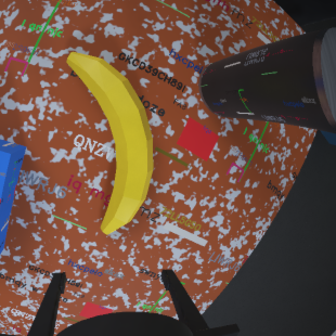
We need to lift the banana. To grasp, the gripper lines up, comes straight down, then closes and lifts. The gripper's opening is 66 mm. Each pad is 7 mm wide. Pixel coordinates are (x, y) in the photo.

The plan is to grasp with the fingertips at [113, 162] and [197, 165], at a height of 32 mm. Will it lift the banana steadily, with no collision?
No.
